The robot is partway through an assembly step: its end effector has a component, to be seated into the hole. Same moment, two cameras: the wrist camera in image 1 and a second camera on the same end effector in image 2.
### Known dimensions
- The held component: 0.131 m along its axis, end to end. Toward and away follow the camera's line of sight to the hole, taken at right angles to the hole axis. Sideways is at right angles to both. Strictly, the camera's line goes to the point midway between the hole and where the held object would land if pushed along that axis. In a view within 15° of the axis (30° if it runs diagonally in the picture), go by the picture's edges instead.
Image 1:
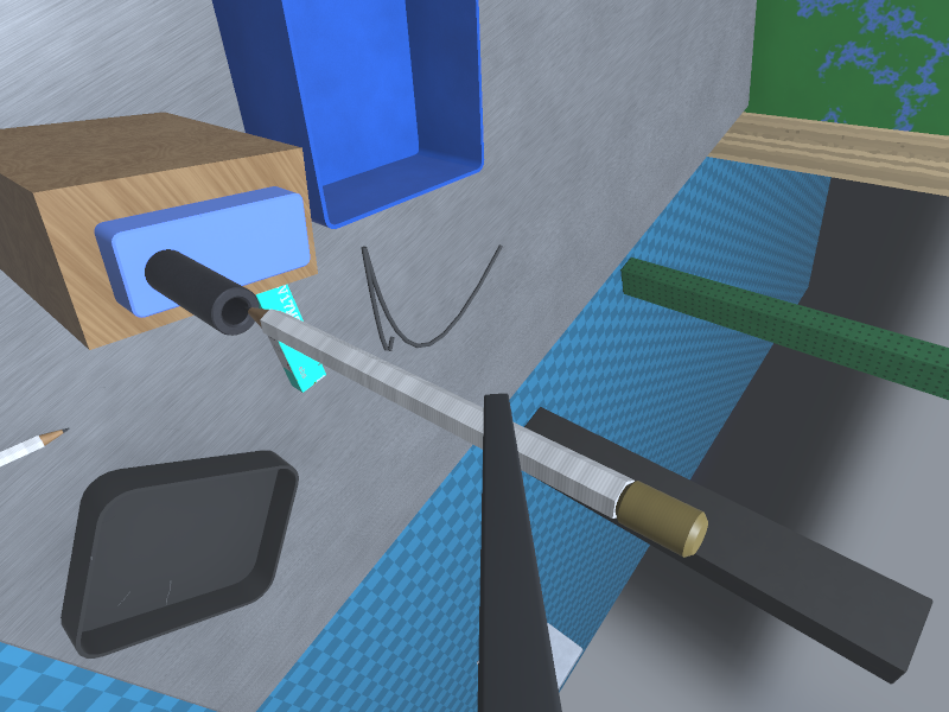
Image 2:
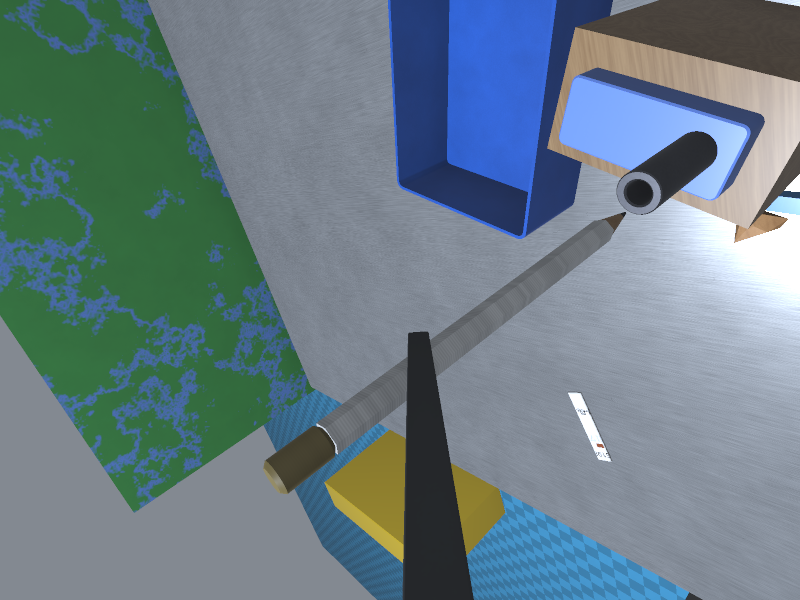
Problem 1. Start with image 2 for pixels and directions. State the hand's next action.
Swing the component's back end 2° closer to the camera, pivoting on its leading end. Shift the component 2.5 mm up in the image and 3.1 mm closer to the camera. Then guide it straight in.
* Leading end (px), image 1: (245, 308)
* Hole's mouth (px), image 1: (236, 311)
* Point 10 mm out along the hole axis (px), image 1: (255, 322)
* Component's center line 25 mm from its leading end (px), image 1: (297, 334)
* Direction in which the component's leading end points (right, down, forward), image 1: [-0.76, -0.32, 0.57]
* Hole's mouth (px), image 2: (638, 193)
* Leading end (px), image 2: (625, 213)
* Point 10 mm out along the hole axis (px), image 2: (622, 204)
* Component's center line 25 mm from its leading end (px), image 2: (581, 245)
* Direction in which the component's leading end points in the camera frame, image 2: [0.73, -0.47, 0.49]
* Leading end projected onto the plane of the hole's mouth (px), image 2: (636, 204)
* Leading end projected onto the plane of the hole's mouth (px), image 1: (232, 300)
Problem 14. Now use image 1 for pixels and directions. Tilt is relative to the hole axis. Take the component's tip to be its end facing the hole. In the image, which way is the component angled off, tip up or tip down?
Tip down
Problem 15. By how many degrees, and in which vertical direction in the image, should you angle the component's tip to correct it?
2° up
